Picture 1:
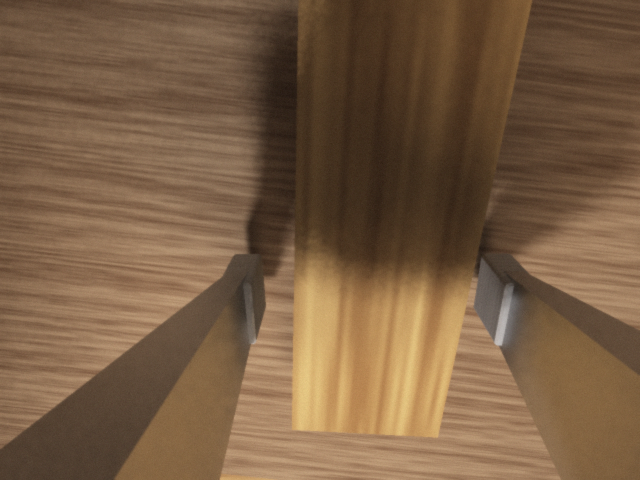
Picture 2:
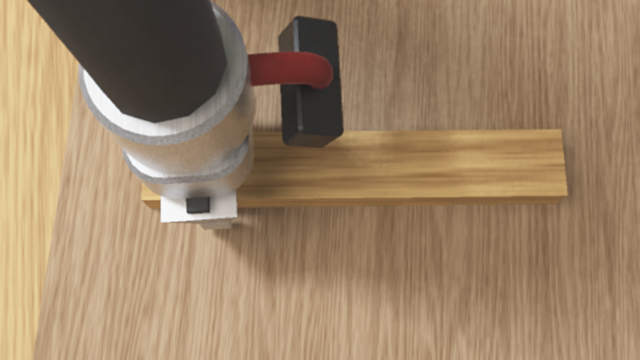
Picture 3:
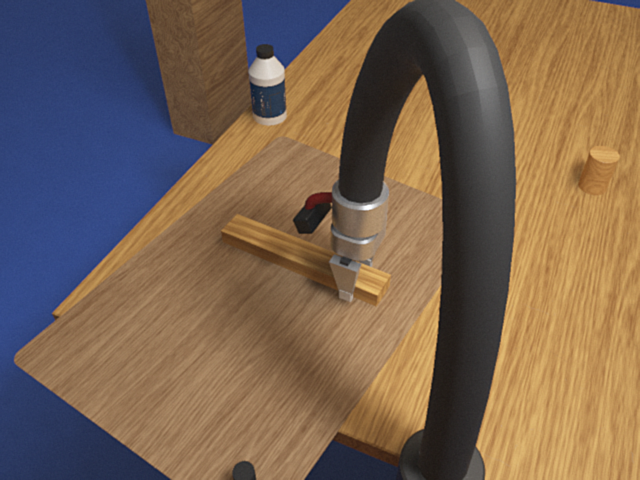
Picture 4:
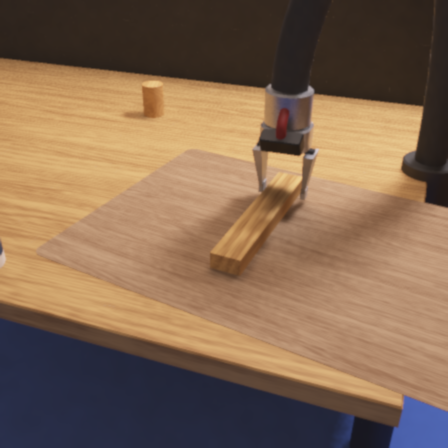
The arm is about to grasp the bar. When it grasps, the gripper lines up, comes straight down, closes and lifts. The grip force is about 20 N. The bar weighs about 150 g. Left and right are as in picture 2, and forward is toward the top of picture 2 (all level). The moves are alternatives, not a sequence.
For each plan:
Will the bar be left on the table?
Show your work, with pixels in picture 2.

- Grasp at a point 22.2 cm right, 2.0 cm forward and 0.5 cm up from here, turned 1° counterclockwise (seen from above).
Open fingertips: (567, 93) and (584, 182)
Their height above the table: 1.4 cm
Way in: clear.
Between the pads: nothing. They close 0.5 cm to the side of it.
Answer: Yes.

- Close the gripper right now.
Open fingertips: (213, 125) and (216, 216)
Their height above the table: 0.9 cm
Way in: clear.
The fingers overlap it by 1.4 cm from their tips.
Width at the pads: 4.1 cm
Once gripped, the pads press on it head-on.
Weight: about 150 g
Center of mass: (353, 169), 8.4 cm horizontally from the middle of where it's gripped
The pads can hold that.
Answer: No.
